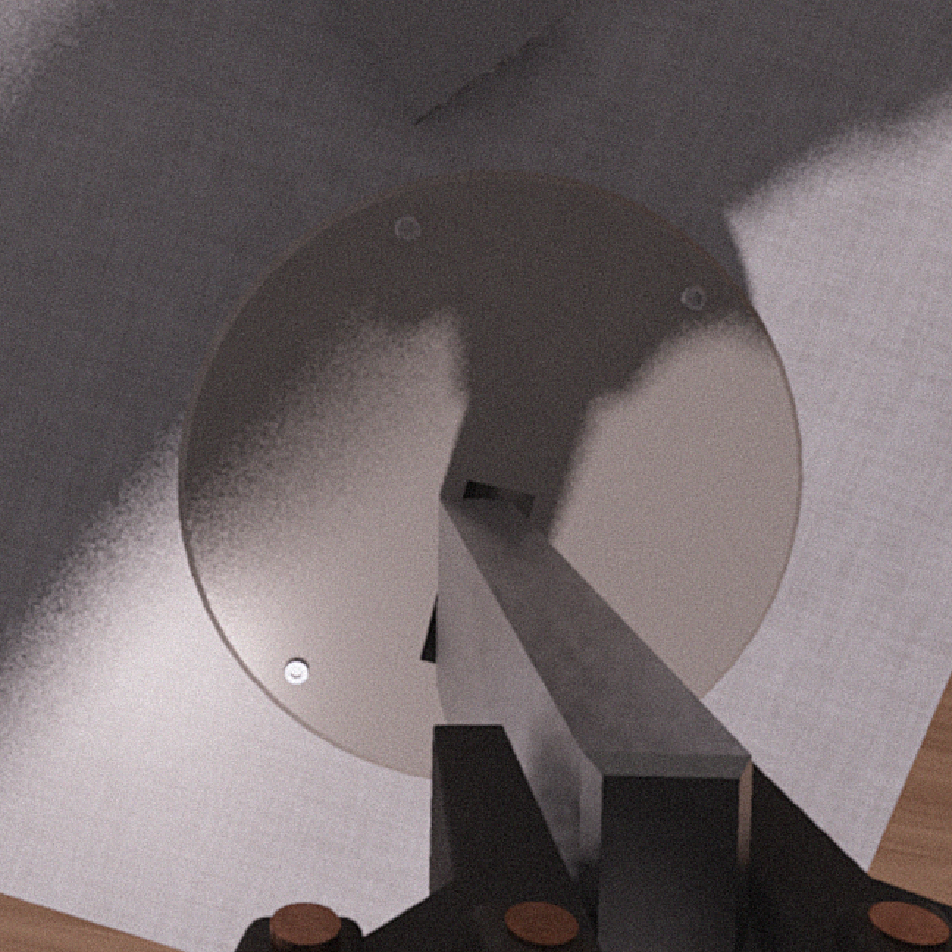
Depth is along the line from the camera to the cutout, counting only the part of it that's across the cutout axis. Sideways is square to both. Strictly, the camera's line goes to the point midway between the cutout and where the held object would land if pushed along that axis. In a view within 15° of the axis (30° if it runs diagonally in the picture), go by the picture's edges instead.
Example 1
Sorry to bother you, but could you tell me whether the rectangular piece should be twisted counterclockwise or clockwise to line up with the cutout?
Clockwise
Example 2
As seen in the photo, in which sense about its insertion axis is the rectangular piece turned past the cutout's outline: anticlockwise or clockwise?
anticlockwise
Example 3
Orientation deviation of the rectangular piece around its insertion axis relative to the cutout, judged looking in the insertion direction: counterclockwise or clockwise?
counterclockwise
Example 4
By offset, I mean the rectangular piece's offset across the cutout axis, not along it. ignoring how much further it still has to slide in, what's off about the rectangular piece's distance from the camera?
it's too far
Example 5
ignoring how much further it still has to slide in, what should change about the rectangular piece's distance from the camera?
make it closer
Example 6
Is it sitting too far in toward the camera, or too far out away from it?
Too far out away from it
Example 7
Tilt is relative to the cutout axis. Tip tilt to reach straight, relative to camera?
3.7° toward the camera.
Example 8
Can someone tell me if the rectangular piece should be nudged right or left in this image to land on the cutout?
It should be nudged right.
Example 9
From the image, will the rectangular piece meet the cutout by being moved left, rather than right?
No
